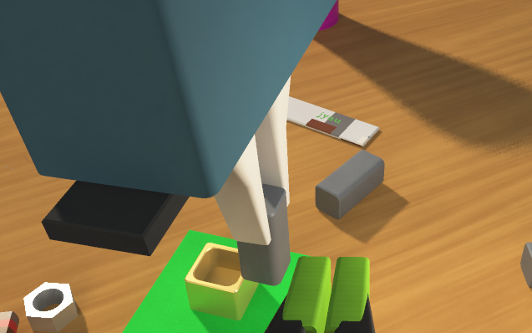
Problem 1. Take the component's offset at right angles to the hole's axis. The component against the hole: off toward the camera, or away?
toward the camera

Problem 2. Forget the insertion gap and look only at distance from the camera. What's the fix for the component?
Move it away from the camera.

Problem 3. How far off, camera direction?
4 mm too close to the camera.

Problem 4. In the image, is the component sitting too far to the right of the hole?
Yes
